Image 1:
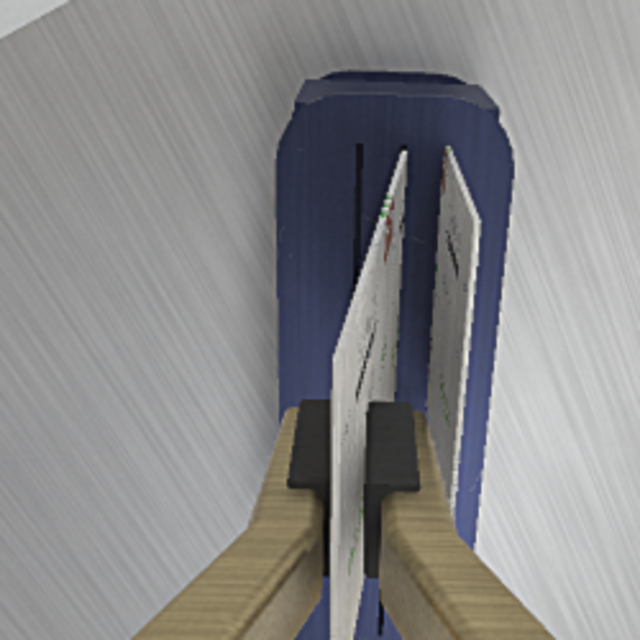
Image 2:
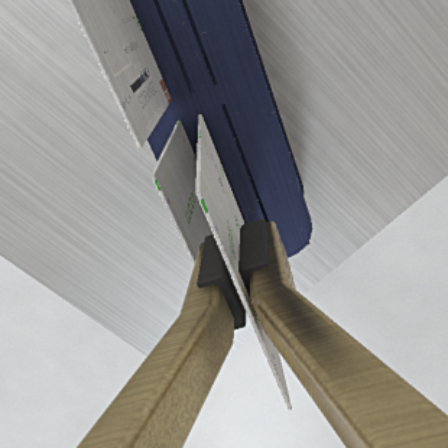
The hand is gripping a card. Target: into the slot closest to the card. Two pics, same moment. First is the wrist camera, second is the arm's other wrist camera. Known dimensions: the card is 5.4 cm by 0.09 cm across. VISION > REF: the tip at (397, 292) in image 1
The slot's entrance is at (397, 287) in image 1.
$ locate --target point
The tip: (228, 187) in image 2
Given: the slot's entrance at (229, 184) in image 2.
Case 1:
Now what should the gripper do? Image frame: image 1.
Tilt the card's tail end 7° right, pivoting on its tip. Then push it straight in.

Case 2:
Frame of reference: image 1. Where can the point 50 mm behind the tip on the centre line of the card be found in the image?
(369, 418)

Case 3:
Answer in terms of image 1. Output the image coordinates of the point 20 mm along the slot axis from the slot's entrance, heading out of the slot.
(400, 323)

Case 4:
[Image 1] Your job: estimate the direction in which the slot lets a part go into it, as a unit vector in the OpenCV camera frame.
[0.00, -0.47, 0.88]

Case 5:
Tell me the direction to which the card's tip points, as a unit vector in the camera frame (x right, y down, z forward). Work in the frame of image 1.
[0.11, -0.51, 0.85]

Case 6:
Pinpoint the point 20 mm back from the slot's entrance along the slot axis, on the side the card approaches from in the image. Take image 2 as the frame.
(227, 207)

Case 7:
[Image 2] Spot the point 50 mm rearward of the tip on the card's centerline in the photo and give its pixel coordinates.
(237, 242)

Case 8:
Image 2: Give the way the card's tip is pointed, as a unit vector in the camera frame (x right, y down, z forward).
[-0.09, -0.40, 0.91]

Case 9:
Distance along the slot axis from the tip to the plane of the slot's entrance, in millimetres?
3 mm

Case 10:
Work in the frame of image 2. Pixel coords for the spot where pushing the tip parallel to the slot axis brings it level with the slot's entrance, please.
(229, 184)

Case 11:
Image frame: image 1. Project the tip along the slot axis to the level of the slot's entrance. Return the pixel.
(397, 287)
